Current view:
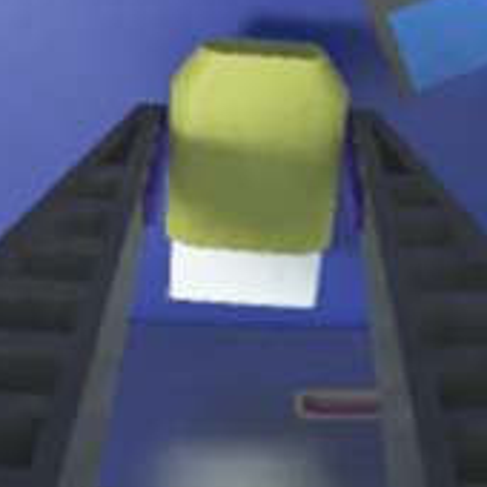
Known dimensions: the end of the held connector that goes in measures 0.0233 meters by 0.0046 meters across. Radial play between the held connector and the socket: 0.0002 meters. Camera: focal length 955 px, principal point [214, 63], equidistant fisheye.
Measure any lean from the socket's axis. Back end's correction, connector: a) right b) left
b
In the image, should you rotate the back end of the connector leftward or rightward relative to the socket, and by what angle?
Leftward, 3°
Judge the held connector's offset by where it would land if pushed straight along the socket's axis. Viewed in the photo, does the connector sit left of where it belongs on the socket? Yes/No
Yes
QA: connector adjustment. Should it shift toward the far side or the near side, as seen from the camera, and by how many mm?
Near side, 2.9 mm
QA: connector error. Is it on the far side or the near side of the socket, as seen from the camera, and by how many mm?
Far side, 2.9 mm
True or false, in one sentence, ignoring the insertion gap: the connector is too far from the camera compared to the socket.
True, it is too far from the camera.
